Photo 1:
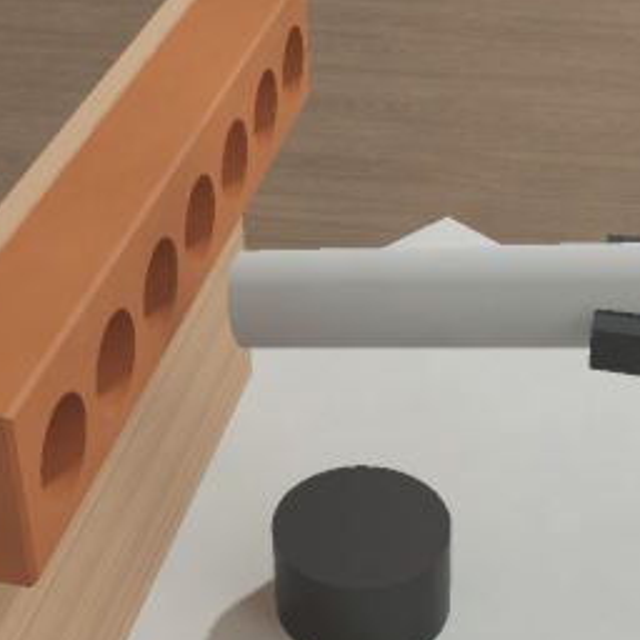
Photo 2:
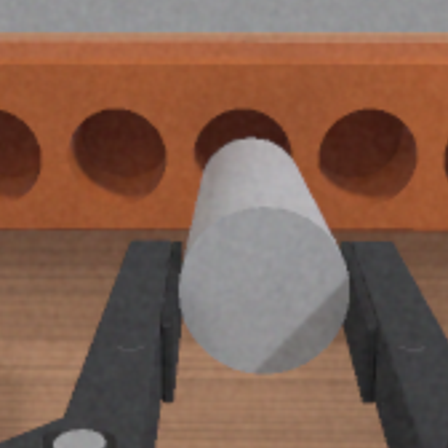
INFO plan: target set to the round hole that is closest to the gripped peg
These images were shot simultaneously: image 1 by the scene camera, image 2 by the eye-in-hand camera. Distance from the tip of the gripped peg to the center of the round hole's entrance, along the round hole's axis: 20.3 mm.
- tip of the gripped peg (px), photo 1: [244, 299]
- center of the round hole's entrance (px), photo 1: [161, 287]
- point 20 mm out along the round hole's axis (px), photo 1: [240, 296]
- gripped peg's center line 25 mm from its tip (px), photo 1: [344, 298]
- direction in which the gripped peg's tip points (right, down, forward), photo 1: [-0.95, 0.03, 0.32]
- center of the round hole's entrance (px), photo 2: [242, 157]
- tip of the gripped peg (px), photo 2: [251, 189]
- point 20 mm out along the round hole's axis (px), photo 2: [243, 180]
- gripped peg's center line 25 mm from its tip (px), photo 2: [253, 206]
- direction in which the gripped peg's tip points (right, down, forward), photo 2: [0.01, -0.17, 0.99]
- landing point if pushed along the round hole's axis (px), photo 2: [249, 165]
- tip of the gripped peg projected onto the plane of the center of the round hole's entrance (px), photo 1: [164, 290]
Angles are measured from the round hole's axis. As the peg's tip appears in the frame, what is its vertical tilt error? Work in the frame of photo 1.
Tip tilted down
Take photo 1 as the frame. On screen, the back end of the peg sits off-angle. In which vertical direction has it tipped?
Up
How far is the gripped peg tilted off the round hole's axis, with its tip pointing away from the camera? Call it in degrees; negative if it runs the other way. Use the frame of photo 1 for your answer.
5
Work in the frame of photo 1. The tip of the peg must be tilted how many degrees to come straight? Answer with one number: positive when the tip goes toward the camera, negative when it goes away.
+5°
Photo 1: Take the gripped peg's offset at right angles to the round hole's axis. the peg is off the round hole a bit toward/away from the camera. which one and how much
away, 3 mm
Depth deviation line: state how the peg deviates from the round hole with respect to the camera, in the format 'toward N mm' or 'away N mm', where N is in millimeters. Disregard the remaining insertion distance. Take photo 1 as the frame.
away 3 mm
